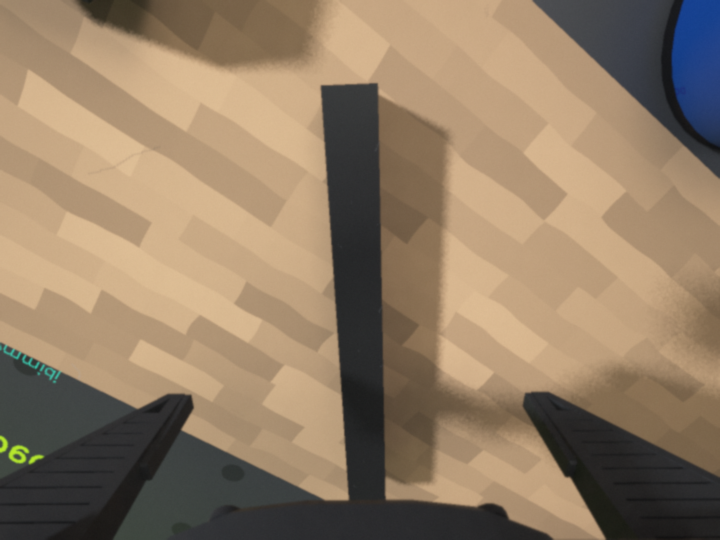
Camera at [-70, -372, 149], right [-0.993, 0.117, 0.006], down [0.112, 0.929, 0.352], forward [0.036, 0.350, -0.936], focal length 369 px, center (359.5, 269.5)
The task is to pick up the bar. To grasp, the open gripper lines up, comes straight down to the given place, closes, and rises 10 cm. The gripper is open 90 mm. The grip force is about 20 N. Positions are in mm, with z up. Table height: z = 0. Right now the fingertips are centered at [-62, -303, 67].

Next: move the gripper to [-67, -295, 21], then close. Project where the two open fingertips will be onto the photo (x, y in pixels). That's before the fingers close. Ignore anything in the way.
[259, 337] and [486, 336]

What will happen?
It's held firmly, and lifts cleanly.
